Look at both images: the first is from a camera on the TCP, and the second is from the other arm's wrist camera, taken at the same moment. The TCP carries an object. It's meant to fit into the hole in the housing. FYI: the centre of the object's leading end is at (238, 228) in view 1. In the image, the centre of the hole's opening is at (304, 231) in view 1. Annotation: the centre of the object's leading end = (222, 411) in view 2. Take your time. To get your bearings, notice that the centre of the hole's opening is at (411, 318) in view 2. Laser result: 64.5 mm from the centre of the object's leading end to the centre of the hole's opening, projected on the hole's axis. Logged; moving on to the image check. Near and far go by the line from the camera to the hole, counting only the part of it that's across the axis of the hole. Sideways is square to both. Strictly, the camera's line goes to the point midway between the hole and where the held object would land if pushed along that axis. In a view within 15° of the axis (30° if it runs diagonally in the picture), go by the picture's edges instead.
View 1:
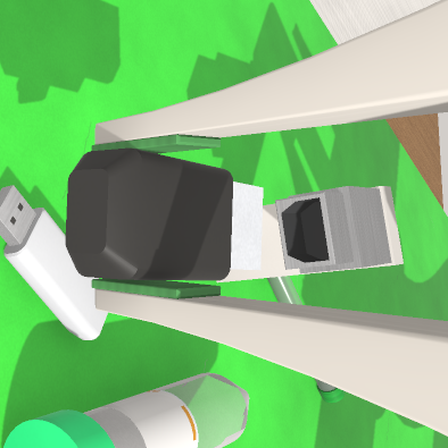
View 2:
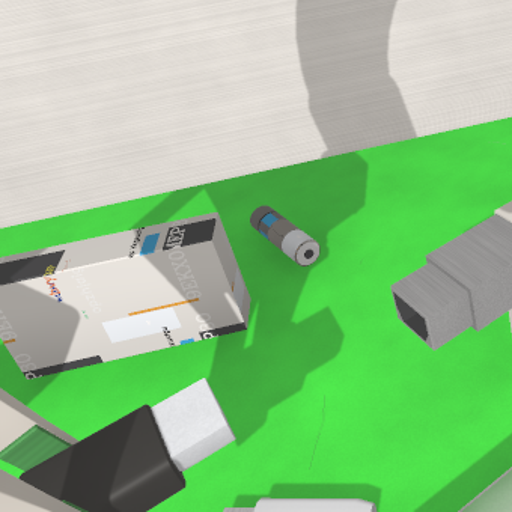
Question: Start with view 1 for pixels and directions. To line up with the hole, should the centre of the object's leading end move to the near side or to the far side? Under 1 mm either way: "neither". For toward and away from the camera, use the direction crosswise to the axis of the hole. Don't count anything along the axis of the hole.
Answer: Far side
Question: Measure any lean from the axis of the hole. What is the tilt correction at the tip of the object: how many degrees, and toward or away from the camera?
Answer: 3° away from the camera
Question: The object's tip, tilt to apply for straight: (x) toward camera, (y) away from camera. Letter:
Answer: y
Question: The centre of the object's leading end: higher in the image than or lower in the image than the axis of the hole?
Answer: Higher
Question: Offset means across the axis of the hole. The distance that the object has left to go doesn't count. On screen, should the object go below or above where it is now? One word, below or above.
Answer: below
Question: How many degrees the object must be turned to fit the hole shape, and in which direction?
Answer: 9° counterclockwise
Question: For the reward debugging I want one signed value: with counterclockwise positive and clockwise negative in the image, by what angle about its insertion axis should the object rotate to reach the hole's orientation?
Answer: 9°
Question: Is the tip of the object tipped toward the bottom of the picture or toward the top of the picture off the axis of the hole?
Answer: Down
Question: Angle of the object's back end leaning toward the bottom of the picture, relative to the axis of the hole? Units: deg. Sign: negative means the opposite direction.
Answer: -4
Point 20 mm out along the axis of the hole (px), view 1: (277, 232)
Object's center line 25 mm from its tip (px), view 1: (179, 221)
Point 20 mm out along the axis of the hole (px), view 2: (360, 350)
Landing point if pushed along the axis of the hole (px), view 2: (406, 298)
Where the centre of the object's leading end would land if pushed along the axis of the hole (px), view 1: (333, 226)
